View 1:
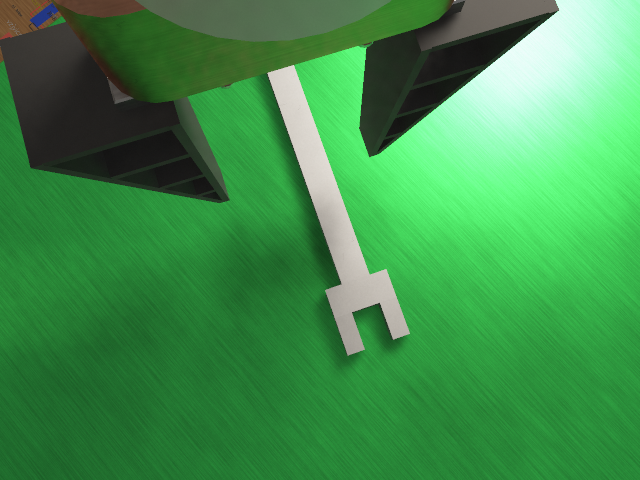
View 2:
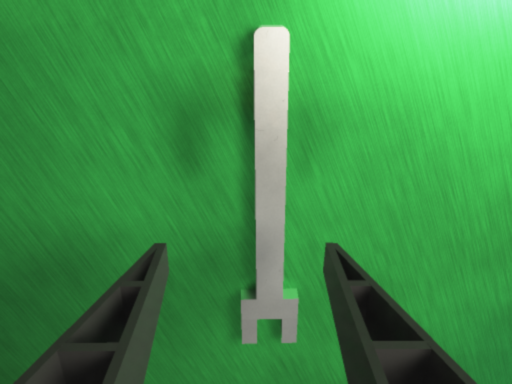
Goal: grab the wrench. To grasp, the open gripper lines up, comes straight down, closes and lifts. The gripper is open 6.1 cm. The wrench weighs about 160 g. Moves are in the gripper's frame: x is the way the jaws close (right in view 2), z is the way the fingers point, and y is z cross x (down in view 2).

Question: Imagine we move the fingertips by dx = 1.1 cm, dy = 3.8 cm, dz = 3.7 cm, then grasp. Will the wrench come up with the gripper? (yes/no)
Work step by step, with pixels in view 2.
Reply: Open fingertips: [207, 275] and [327, 274]
Their height above the table: 0.5 cm
Way in: clear.
The fingers overlap it by 0.3 cm from their tips.
Width at the pads: 1.3 cm
Once gripped, the pads press on it head-on.
Weight: about 160 g
Center of mass: [269, 224], 2.9 cm horizontally from the middle of where it's gripped
The pads can hold that.
Answer: yes

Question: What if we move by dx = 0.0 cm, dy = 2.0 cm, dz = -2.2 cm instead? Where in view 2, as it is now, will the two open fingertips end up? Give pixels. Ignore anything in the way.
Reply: [162, 337] and [329, 336]
